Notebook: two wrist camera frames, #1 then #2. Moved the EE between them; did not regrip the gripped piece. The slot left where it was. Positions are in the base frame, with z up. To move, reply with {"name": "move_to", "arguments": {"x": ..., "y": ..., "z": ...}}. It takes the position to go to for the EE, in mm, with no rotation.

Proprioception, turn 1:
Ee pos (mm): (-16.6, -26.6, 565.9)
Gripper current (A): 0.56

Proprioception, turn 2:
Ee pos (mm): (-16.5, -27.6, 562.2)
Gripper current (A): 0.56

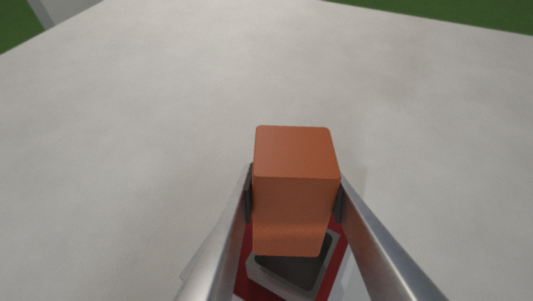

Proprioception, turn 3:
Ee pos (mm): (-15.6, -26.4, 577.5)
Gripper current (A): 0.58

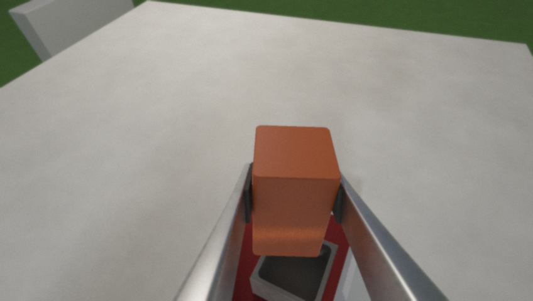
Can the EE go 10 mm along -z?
{"name": "move_to", "arguments": {"x": -15.6, "y": -26.4, "z": 567.5}}
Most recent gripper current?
0.58 A
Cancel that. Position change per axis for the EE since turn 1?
(1.0, 0.2, 11.6)
